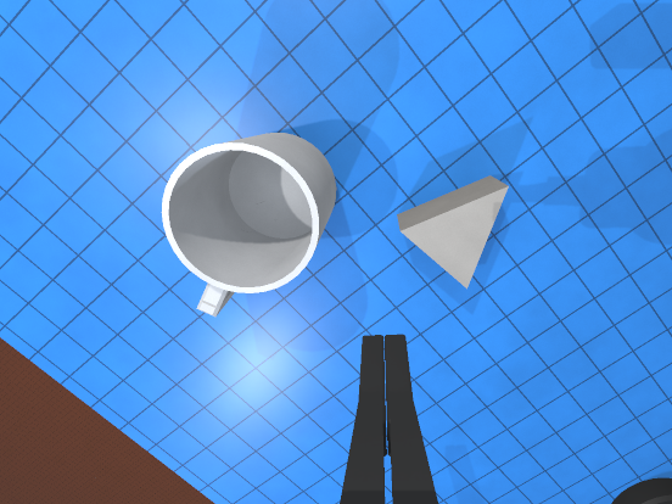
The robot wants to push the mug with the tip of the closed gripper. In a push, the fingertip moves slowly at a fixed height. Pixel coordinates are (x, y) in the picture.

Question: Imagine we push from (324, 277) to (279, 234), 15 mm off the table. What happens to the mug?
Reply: It slides, and turns clockwise by about 15° (seen from above).
